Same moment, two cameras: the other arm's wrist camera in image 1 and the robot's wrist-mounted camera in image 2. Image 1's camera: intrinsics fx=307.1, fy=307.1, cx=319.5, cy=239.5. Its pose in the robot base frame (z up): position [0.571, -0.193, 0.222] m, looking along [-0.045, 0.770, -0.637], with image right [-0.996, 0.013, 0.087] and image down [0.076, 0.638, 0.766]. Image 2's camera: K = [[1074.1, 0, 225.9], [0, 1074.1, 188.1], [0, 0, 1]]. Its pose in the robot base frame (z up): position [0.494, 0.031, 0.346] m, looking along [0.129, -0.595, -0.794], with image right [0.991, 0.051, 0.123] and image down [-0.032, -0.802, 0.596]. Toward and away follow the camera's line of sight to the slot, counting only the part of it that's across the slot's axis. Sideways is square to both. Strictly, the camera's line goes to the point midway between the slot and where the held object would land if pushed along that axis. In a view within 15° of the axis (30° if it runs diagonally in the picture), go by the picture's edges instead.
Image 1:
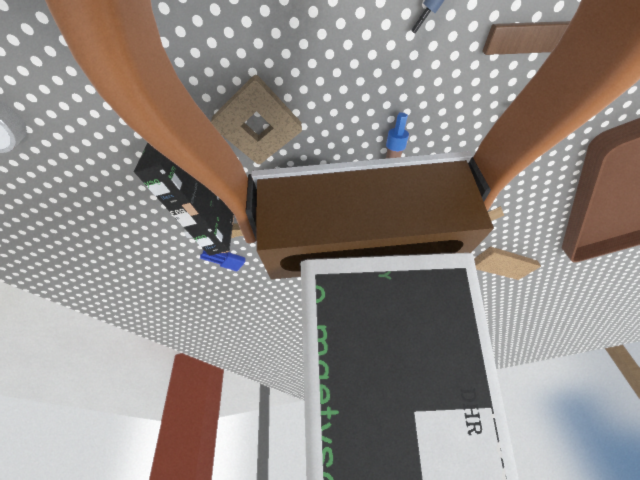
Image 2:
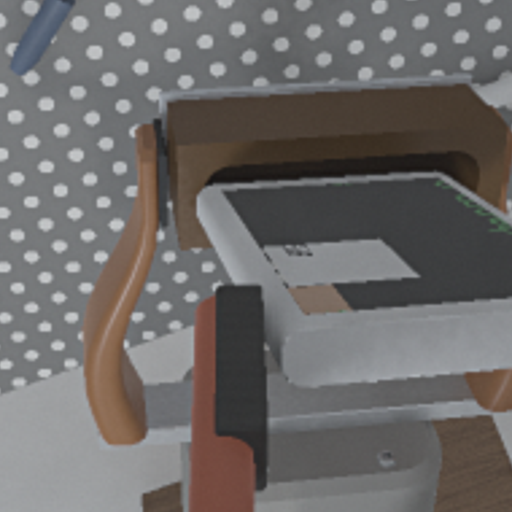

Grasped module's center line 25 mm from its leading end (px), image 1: (394, 337)
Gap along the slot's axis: 2.0 mm

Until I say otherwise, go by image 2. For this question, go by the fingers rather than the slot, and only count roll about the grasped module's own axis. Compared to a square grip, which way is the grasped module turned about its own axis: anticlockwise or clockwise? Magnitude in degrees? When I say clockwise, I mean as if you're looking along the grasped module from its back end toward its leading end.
1° anticlockwise
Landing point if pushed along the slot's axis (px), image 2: (323, 194)

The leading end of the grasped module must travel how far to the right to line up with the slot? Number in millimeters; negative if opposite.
4.6

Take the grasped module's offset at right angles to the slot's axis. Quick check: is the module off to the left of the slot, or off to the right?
It's off to the left.
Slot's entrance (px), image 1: (371, 256)
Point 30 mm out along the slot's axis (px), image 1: (387, 348)
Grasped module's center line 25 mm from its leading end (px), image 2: (358, 231)
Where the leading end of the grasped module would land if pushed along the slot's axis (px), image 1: (384, 253)
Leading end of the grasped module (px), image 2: (325, 198)

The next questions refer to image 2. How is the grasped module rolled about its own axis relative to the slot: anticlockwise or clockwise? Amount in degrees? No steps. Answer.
1° clockwise

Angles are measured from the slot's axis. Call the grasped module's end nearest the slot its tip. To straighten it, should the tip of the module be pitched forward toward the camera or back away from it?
The tip should be pitched forward toward the camera.

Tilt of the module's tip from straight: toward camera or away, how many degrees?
Away, 8°
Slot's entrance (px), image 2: (343, 188)
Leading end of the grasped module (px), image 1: (386, 259)

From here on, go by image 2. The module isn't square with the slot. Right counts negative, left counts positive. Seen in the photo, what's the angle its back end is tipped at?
-7°
